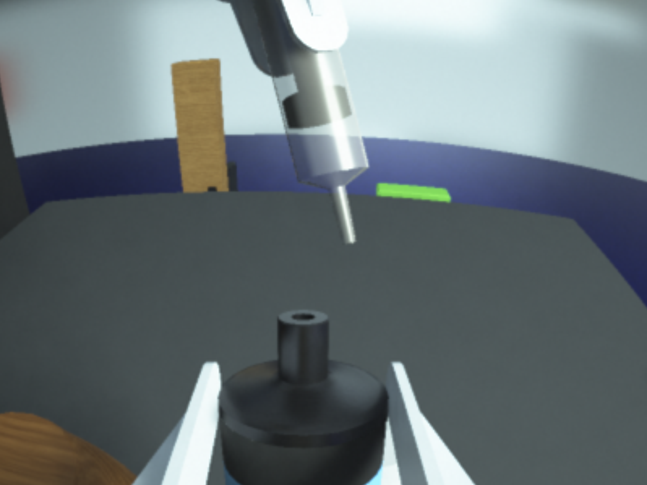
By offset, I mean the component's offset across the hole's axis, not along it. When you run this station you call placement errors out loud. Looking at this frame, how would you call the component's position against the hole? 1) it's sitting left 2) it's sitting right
2
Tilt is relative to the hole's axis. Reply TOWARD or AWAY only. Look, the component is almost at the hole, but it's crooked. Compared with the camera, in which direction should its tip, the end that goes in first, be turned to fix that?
AWAY
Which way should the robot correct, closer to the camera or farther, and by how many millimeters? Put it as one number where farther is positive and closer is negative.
-7.3 mm
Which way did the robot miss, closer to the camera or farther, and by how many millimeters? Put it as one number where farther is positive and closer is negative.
+7.3 mm
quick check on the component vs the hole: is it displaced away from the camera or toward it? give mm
away from the camera, 7.3 mm
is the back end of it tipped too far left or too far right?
left
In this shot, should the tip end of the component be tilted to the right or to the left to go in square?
It should be tilted to the left.
